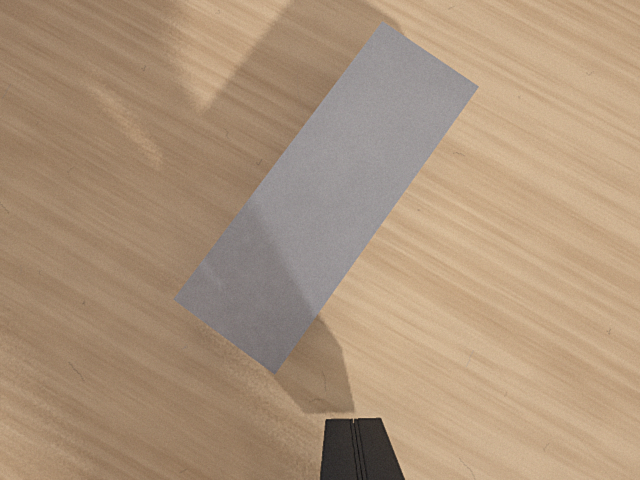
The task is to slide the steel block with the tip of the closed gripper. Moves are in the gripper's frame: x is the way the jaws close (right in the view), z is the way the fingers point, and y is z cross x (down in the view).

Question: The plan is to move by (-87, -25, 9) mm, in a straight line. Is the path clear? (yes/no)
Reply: yes

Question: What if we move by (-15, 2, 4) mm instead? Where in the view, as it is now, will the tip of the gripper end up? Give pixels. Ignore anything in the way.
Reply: (298, 436)

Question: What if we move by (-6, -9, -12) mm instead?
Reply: (333, 442)

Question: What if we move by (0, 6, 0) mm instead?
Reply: (353, 458)
